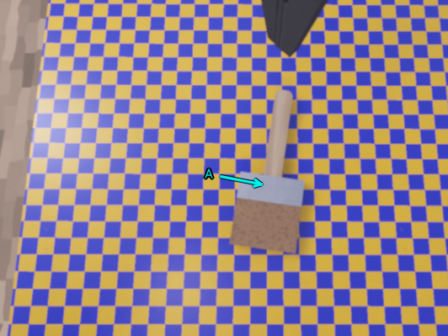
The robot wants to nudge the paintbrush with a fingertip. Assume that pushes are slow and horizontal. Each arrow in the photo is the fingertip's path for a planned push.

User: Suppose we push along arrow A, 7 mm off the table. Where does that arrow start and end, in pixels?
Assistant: From [220, 176] to [261, 184]

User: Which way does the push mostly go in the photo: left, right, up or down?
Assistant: right

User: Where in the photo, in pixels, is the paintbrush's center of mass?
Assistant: [271, 186]

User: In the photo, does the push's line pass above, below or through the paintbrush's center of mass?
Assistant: Through it

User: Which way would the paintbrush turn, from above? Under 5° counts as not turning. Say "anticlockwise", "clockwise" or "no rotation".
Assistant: no rotation
